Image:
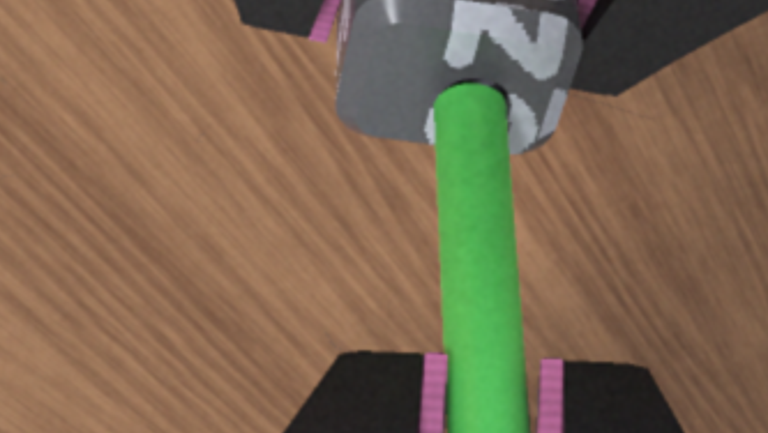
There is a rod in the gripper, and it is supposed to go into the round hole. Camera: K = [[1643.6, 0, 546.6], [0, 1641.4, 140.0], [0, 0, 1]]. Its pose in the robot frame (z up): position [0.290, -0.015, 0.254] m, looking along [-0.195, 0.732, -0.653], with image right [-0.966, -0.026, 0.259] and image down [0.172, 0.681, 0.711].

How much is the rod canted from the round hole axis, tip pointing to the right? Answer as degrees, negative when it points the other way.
0

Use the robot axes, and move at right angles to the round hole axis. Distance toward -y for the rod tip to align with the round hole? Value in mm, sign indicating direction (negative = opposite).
-1.3

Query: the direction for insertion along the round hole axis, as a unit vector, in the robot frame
[-0.18, 0.08, -0.98]

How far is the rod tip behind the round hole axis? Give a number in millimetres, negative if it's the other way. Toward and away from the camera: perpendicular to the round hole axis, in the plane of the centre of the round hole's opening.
-1.3

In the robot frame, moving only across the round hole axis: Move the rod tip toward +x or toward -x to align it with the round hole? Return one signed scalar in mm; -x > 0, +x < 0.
0.4

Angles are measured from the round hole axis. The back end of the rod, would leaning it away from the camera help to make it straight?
No

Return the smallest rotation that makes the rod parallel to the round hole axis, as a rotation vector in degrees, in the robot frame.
[8, 0, -2]
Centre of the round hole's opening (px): (474, 106)
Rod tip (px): (469, 107)
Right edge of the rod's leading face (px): (505, 105)
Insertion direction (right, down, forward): [-0.08, -0.68, 0.73]
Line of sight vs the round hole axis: 41°
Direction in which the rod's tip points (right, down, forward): [-0.07, -0.78, 0.63]
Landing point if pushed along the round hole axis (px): (468, 94)
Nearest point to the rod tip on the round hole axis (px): (475, 119)
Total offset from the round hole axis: 1.4 mm
